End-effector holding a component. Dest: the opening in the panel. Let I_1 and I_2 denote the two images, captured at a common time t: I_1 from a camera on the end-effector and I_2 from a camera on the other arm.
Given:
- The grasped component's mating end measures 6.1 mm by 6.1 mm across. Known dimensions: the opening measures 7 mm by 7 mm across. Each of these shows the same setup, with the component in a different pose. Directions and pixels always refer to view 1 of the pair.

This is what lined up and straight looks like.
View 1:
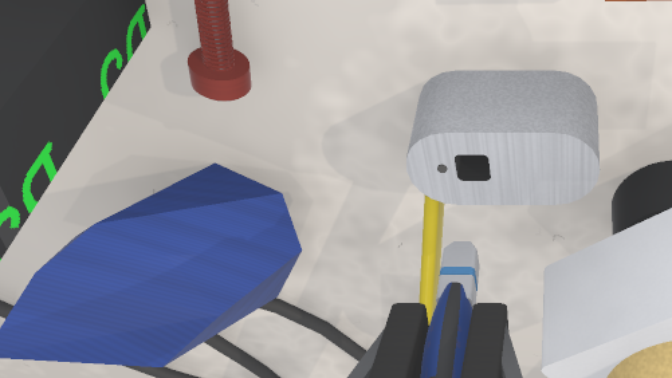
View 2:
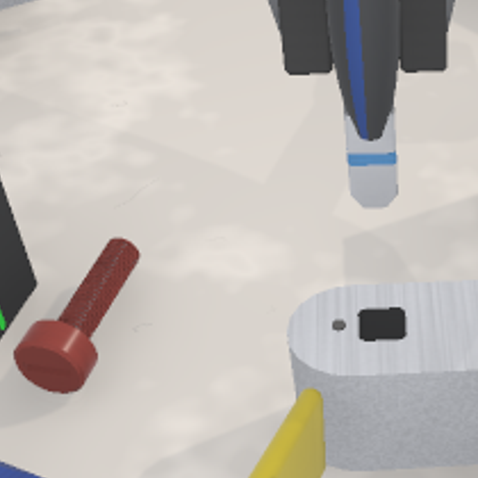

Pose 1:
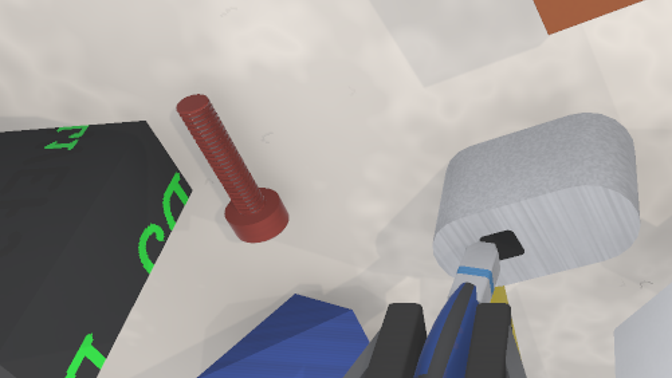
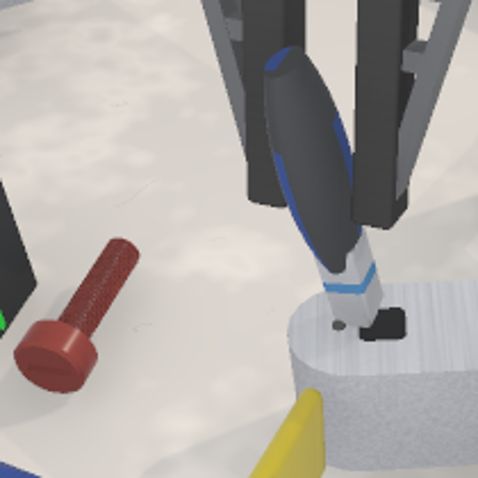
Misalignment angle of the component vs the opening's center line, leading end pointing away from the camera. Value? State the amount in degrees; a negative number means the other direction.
-3
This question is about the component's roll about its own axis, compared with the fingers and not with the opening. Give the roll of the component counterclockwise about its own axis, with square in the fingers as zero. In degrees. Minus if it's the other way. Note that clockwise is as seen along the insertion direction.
0
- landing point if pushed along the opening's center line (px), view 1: [487, 246]

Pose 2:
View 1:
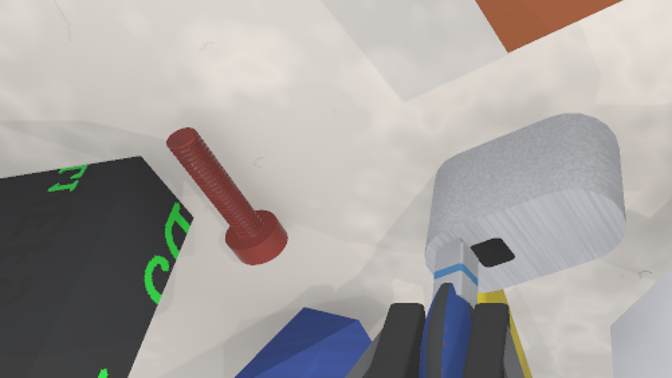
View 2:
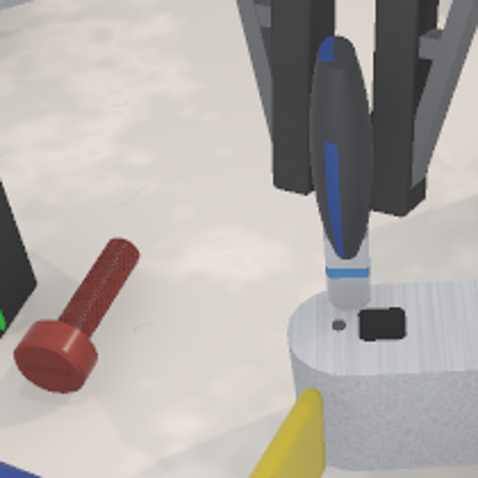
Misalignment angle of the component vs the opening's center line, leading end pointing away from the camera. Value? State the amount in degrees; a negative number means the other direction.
-1
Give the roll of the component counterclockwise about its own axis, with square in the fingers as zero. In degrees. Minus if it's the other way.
25
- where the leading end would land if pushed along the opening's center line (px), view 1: [457, 244]
